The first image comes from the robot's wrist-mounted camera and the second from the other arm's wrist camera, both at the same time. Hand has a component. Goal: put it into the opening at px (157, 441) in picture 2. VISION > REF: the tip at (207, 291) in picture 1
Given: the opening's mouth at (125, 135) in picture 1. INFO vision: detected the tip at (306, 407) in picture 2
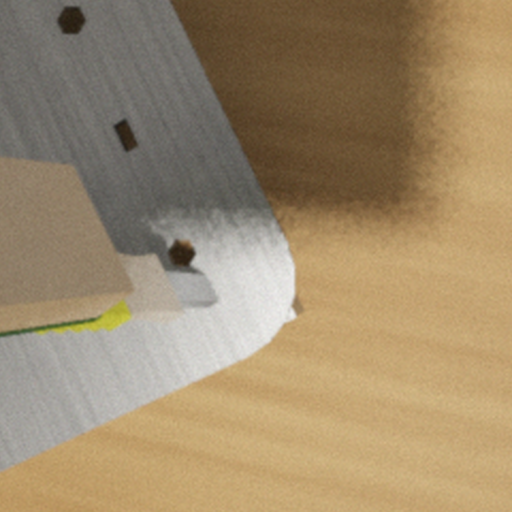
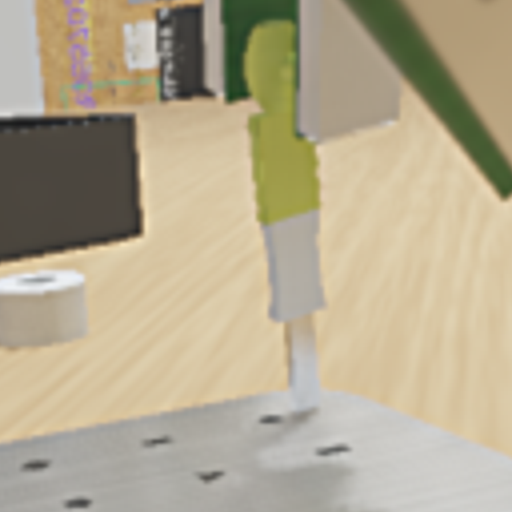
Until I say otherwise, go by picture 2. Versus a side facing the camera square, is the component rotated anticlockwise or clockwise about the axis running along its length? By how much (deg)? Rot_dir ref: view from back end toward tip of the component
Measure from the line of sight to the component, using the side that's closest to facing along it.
Can't tell exactly from this view: somewhere between 4 degrees anticlockwise and 71 degrees anticlockwise. I'd look again from closer, or from another side.
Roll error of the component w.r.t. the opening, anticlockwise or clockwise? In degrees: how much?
anticlockwise, 4 degrees
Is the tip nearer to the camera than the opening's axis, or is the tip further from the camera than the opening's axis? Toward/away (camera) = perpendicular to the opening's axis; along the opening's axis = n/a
further
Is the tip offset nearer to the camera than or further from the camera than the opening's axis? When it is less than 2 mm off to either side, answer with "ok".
further
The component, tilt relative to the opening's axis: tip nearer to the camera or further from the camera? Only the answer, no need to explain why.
further
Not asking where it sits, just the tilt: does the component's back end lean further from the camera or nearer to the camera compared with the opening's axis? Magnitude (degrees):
nearer, 10 degrees
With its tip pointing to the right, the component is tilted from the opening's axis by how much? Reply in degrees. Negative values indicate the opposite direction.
4
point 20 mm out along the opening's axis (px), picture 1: (70, 110)
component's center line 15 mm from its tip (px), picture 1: (160, 289)
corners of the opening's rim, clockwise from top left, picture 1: (112, 125), (125, 118), (139, 145), (126, 152)
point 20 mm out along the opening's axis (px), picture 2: (146, 299)
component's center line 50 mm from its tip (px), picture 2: (275, 50)
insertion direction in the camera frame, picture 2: [0.09, 0.93, 0.37]
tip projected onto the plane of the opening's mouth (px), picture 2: (306, 410)
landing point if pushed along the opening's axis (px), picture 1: (208, 291)
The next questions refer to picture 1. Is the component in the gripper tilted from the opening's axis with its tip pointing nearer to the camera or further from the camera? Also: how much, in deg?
nearer, 10 degrees
